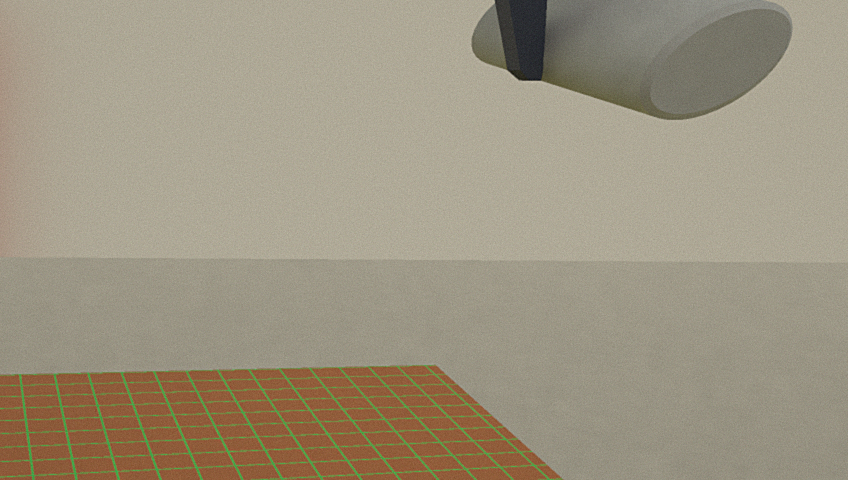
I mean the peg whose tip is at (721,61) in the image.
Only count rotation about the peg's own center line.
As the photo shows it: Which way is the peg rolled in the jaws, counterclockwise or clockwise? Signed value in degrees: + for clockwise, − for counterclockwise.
-30
